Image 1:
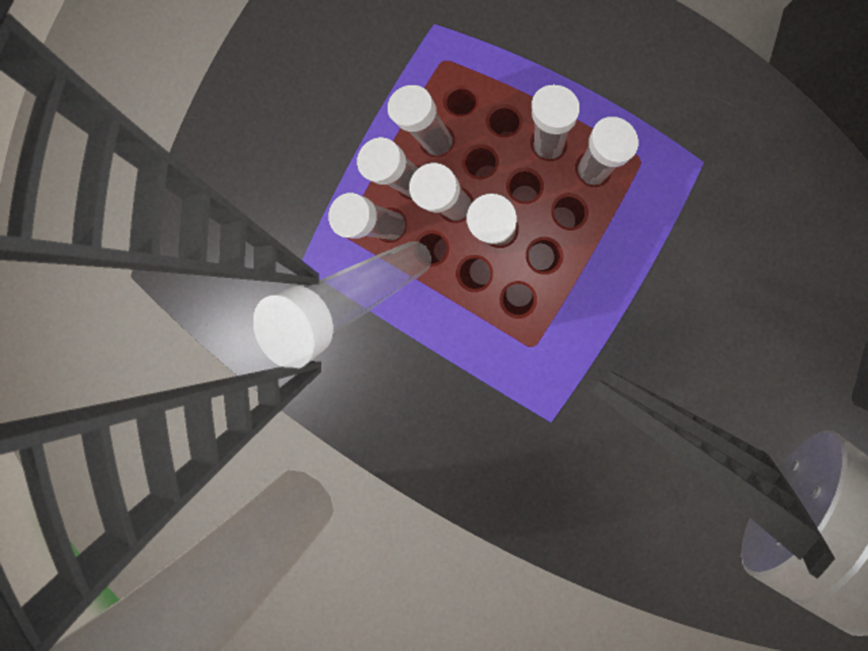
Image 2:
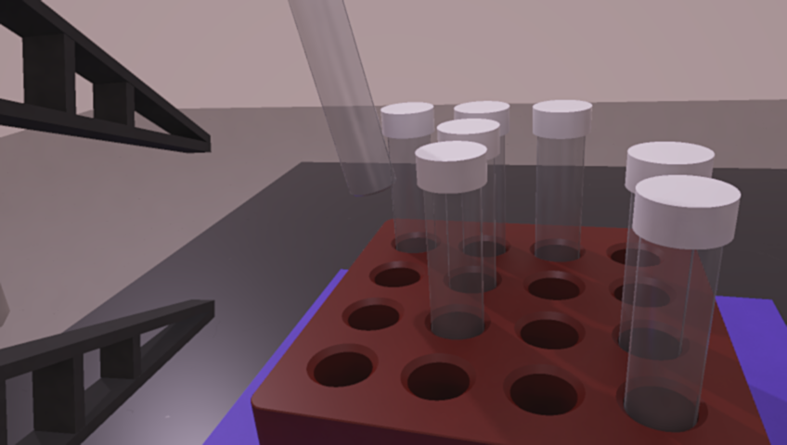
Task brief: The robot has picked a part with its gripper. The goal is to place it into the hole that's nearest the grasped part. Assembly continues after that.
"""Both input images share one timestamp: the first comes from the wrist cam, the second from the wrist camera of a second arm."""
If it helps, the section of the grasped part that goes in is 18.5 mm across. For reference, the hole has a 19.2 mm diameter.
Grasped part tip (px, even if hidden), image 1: [415, 258]
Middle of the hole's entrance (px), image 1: [431, 248]
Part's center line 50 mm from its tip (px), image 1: [374, 280]
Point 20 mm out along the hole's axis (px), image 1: [423, 247]
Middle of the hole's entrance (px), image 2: [397, 273]
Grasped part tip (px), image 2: [373, 188]
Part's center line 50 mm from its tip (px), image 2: [333, 58]
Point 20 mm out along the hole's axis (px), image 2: [393, 229]
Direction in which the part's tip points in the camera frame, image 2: [0.27, 0.90, 0.34]
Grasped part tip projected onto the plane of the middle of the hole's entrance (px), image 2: [381, 277]
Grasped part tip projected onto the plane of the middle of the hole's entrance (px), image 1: [432, 258]
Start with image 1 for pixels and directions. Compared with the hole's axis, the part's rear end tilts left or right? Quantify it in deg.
Left, 4 degrees
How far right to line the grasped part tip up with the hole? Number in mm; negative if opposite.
-0.5
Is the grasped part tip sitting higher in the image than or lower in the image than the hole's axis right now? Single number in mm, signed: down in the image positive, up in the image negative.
6.5
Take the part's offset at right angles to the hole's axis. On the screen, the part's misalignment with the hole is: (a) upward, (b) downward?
(b) downward
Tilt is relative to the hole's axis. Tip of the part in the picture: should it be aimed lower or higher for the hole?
lower
